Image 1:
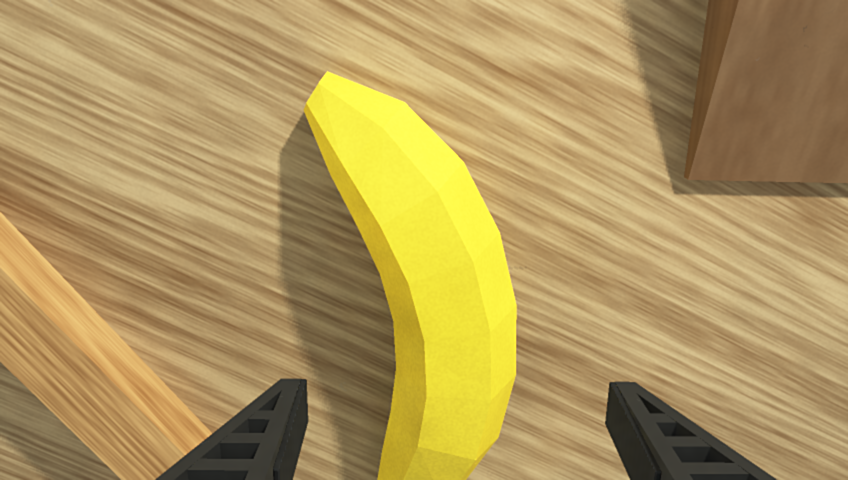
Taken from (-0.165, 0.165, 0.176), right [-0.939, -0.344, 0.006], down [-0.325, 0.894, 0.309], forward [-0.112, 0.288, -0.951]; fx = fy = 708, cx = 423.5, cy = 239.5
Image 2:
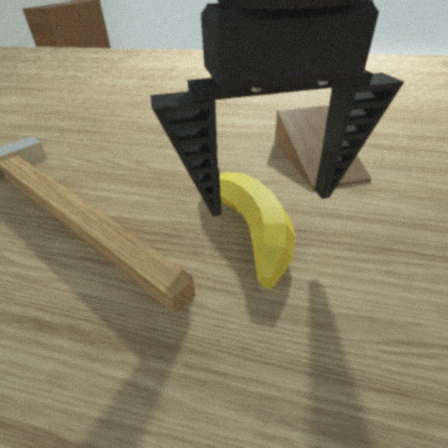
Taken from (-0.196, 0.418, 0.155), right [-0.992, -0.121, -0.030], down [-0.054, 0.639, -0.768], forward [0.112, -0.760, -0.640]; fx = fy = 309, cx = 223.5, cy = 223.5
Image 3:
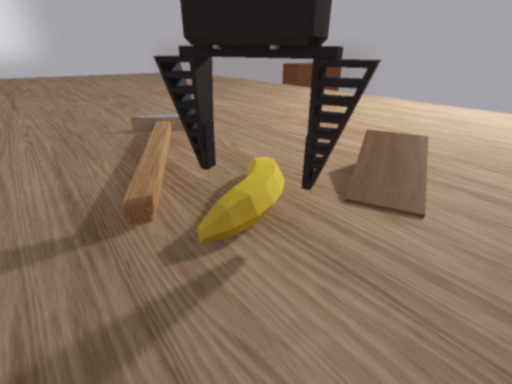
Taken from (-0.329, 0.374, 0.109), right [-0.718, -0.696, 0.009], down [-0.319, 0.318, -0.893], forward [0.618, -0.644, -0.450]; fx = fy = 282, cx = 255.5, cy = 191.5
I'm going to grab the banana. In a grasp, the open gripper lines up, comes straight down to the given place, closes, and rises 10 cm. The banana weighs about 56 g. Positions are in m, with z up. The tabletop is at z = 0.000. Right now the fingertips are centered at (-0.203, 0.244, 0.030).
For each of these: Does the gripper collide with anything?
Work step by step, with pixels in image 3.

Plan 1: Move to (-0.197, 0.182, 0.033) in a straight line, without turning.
Path of the gripper's tip: (254, 175) to (299, 150)
Height above the table: 0.030 m to 0.033 m
Nothing is in the way.
Answer: No
